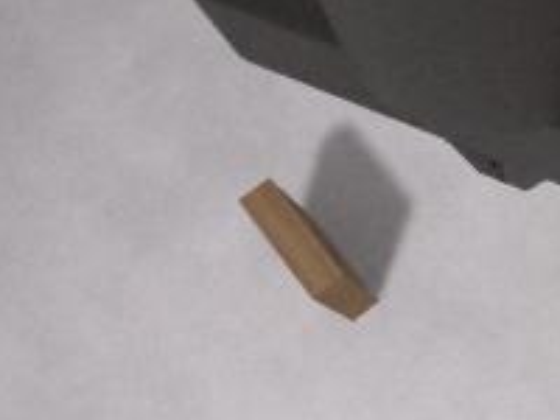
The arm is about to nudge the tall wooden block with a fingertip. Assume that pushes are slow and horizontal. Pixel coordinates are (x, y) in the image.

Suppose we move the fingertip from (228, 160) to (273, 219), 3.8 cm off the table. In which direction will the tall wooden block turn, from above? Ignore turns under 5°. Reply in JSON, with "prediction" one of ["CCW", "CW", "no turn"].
{"prediction": "no turn"}
